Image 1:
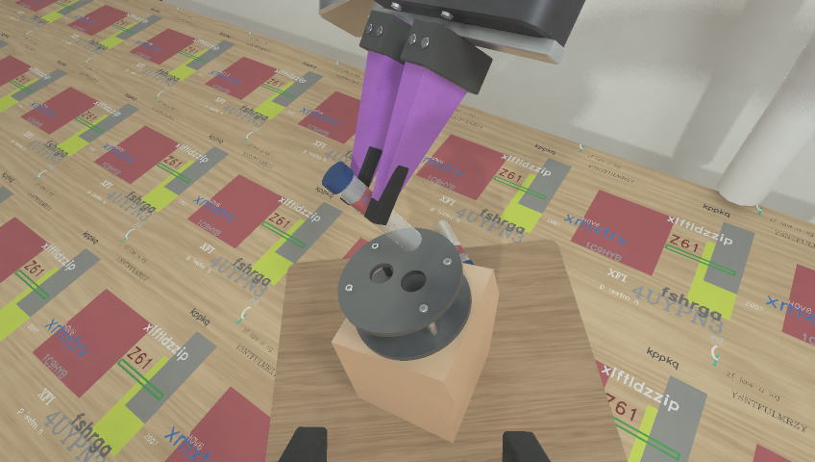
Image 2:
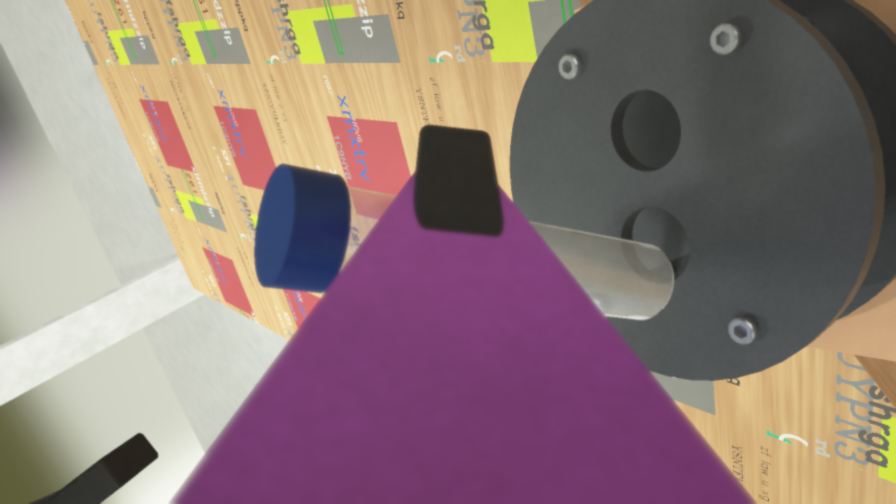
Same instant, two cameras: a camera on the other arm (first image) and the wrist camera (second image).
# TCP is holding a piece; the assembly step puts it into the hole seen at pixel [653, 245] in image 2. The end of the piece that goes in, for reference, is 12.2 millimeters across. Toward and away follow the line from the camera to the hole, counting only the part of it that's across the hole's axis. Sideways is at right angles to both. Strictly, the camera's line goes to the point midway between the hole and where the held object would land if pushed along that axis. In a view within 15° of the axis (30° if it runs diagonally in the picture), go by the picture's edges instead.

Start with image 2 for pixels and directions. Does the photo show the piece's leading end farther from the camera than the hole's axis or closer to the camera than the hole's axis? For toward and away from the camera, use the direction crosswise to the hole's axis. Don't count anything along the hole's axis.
closer
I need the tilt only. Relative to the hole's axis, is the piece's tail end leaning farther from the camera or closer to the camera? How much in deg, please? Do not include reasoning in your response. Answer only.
farther, 1°
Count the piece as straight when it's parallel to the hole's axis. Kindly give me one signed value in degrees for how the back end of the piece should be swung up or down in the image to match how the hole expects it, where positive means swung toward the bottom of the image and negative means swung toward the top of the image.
+23°
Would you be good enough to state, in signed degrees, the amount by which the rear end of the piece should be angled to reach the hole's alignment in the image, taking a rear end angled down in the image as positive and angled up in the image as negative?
+23°
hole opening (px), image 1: (413, 280)
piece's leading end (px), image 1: (413, 242)
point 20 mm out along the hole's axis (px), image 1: (403, 258)
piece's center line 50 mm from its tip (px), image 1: (349, 188)
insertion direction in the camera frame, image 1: [0.28, 0.65, 0.71]
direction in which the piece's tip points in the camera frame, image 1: [0.63, 0.53, 0.57]
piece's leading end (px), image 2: (646, 282)
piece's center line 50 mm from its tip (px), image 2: (362, 238)
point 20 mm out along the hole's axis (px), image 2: (587, 272)
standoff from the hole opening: 19.8 mm
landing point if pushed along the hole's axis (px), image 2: (711, 253)
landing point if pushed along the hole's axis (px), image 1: (423, 265)
